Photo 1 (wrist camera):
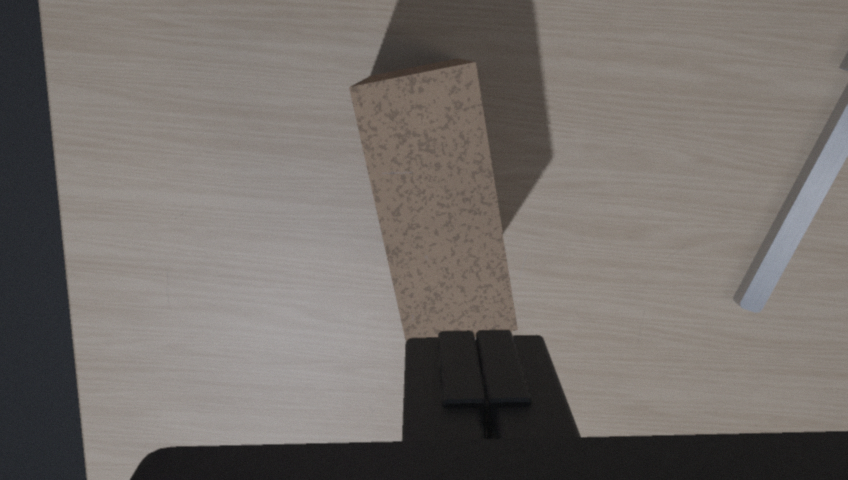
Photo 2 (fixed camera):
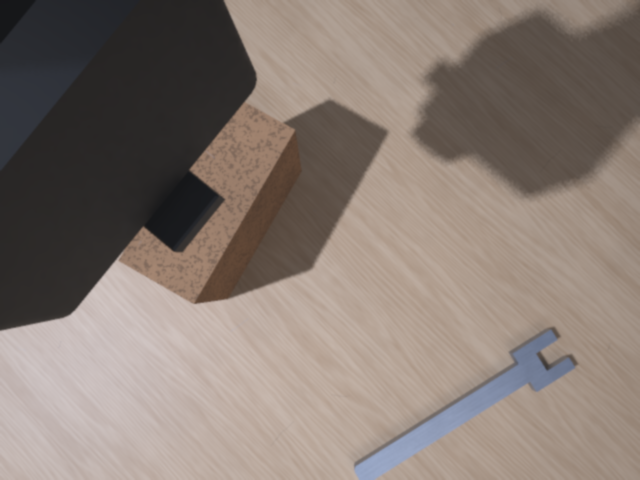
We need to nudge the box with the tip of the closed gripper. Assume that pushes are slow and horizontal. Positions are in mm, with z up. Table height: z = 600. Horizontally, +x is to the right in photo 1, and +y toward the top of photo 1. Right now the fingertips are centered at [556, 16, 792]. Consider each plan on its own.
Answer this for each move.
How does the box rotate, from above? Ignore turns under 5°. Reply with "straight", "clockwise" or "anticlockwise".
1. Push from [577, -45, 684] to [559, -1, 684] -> straight
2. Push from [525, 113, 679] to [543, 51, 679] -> straight
